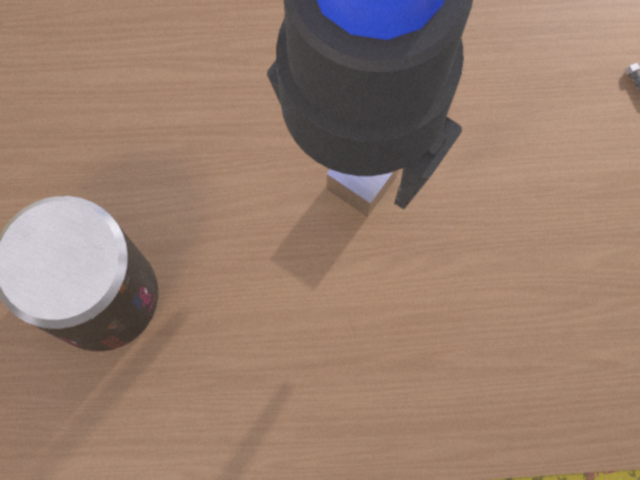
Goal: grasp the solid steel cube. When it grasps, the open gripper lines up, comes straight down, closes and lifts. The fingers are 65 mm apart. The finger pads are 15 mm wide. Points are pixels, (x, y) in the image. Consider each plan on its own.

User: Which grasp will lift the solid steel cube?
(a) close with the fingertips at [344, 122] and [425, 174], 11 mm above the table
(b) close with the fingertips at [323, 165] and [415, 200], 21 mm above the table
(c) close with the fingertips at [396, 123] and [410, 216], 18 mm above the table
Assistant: (b)

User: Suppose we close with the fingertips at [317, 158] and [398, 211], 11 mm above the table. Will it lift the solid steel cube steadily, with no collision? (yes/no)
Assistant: yes

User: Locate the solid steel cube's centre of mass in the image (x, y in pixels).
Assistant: [362, 175]
